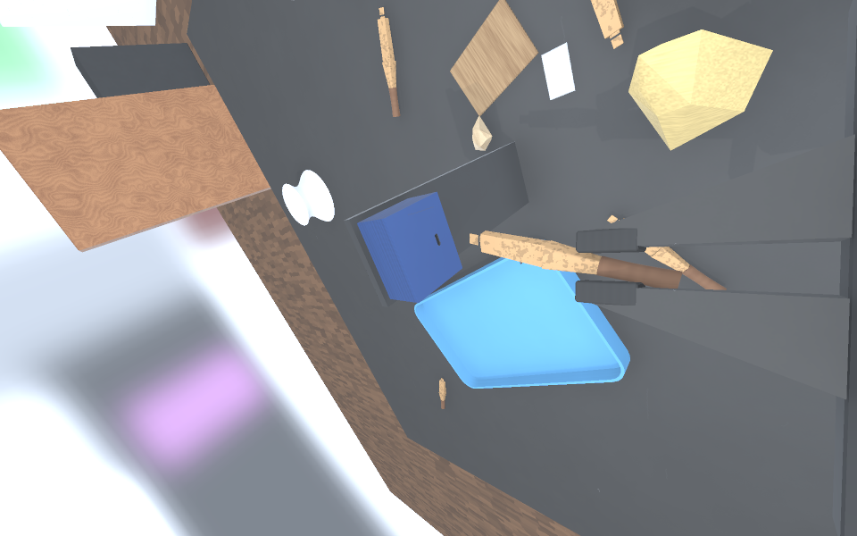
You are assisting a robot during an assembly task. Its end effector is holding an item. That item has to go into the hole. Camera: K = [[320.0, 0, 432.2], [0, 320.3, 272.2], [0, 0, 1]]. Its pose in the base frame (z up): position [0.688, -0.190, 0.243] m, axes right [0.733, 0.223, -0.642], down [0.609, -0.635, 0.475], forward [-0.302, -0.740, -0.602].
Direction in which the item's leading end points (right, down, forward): [-0.78, -0.24, 0.58]
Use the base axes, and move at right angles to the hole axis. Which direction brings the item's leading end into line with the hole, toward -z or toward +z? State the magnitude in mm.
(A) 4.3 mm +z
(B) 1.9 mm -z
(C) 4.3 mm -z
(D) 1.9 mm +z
A
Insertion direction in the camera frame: [-0.69, -0.02, 0.72]
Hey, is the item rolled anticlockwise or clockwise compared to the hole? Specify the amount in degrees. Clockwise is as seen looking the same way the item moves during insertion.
Unclear from this view: somewhere between 17° clockwise and 15° anticlockwise. I'd look again from closer, or from another side.
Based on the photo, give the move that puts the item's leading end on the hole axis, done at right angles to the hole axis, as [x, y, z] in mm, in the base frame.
[-1.5, 1.7, 4.3]
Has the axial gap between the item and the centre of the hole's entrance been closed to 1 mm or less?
No
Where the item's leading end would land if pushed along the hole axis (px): (444, 240)
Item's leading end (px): (470, 238)
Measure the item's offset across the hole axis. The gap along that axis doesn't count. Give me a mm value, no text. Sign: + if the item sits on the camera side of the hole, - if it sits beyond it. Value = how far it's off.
-4.9
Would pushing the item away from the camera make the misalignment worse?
Yes
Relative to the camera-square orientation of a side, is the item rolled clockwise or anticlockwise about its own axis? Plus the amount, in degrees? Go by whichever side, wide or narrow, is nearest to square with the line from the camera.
Unclear from this view: somewhere between 4° anticlockwise and 36° anticlockwise. I'd look again from closer, or from another side.
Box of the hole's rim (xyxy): [435, 234, 440, 245]
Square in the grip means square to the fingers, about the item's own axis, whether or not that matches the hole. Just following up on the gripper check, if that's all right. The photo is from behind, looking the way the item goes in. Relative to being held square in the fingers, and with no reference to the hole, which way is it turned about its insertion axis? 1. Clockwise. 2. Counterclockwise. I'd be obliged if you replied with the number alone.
2
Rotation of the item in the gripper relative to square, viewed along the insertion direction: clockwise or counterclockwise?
Counterclockwise
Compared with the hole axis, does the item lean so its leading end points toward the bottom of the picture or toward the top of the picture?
Up
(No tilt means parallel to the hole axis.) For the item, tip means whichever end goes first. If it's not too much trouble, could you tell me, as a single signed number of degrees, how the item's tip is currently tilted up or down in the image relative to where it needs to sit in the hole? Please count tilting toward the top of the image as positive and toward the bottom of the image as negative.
+14°
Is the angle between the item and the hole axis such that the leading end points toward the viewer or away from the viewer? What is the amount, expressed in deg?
8° toward
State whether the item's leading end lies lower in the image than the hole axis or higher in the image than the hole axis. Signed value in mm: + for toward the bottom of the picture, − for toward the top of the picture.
0.5
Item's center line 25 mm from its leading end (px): (522, 249)
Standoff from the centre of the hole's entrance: 15.7 mm
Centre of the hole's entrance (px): (437, 239)
